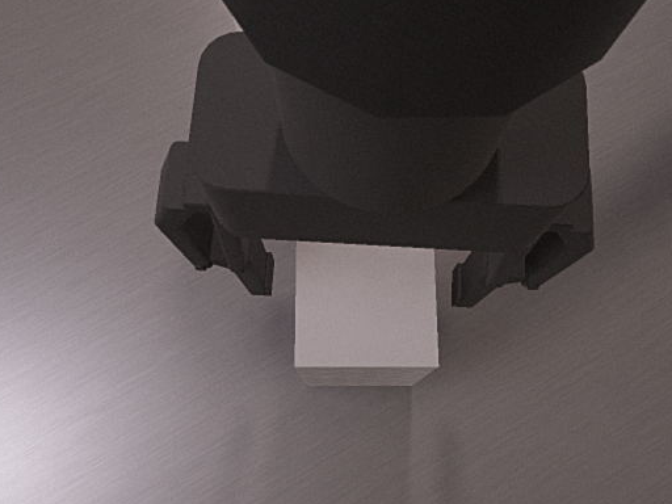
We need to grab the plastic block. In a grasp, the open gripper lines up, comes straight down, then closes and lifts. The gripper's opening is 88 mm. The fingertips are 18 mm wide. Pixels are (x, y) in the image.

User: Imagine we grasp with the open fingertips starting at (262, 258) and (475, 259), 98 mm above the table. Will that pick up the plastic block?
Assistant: No
